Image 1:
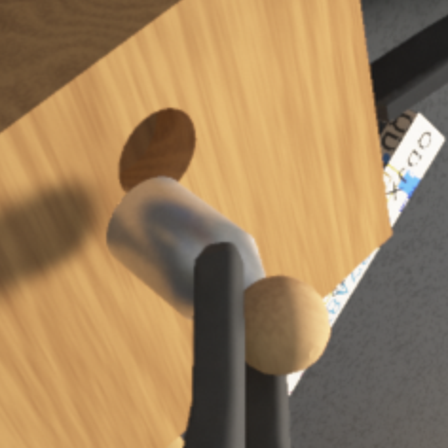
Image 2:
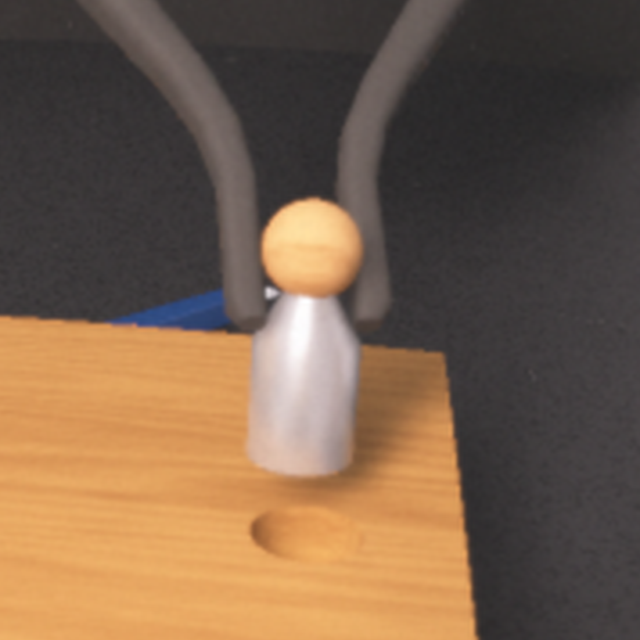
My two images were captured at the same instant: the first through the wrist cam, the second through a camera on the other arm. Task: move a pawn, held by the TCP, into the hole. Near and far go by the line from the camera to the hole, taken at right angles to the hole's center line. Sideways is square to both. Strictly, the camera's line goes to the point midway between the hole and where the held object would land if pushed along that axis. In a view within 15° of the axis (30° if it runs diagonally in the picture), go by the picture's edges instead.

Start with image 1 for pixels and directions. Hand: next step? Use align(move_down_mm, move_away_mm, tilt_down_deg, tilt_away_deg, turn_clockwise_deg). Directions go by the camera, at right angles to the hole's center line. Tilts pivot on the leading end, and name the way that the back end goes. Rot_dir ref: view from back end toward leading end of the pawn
align(-7.7, 2.0, -3, 1, 0)
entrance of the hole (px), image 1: [158, 155]
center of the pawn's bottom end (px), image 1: [144, 219]
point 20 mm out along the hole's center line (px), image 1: [269, 222]
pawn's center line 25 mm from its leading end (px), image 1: [282, 327]
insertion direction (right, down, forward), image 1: [-0.68, -0.42, 0.60]
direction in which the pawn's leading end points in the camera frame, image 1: [-0.65, -0.47, 0.60]
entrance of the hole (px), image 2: [307, 533]
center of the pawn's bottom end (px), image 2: [299, 458]
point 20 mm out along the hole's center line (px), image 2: [322, 367]
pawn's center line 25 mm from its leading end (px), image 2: [312, 245]
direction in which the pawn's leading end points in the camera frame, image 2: [-0.04, 0.90, 0.44]
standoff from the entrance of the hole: 0.55 cm
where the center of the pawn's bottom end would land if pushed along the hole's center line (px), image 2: [295, 500]
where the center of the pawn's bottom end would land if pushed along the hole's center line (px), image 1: [116, 200]

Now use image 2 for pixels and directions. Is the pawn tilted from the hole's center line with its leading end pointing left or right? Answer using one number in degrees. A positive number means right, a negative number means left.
1

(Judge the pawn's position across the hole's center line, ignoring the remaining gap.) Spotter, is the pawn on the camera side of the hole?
No

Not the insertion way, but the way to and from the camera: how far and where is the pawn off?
7.7 mm too far from the camera
